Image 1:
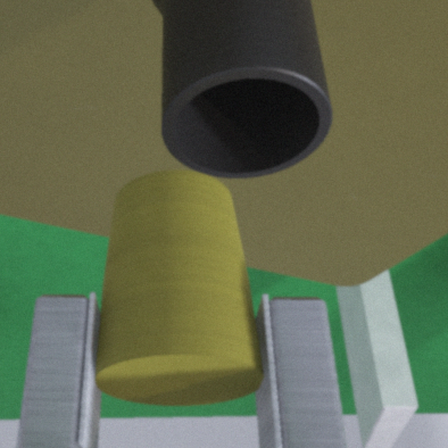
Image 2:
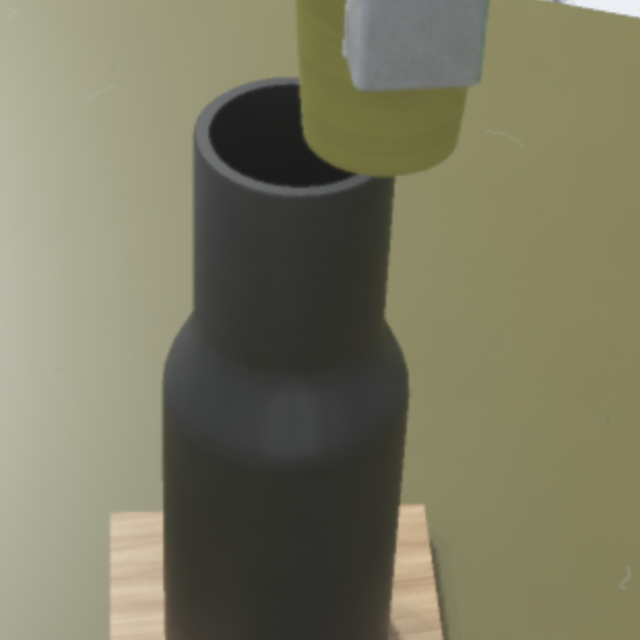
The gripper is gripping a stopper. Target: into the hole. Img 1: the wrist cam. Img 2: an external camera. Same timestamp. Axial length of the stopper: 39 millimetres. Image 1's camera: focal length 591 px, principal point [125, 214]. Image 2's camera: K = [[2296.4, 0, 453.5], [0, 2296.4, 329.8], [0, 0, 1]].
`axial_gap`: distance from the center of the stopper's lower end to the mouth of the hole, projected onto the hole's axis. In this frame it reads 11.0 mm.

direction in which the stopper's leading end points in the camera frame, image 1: [0.01, -0.84, 0.54]
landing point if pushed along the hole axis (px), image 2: [377, 184]
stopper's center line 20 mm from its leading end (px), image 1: [175, 289]
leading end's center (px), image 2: [381, 131]
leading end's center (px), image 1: [172, 205]
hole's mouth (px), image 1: [245, 130]
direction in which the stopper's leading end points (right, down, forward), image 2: [-0.07, 0.77, 0.63]
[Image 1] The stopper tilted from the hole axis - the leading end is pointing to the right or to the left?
left
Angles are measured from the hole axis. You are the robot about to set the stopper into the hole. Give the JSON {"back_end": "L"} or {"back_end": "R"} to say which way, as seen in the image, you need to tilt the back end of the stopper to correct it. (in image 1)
{"back_end": "L"}
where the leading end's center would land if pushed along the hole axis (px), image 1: [172, 164]
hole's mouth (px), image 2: [296, 134]
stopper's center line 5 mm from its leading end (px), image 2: [382, 105]
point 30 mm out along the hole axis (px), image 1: [256, 257]
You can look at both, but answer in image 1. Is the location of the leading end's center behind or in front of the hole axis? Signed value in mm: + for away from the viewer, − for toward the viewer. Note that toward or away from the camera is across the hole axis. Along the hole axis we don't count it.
10
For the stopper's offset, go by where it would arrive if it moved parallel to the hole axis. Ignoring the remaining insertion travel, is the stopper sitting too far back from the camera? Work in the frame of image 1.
Yes.
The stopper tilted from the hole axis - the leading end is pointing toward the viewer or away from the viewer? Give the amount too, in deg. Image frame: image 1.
0°
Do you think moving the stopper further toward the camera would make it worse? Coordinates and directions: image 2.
Yes
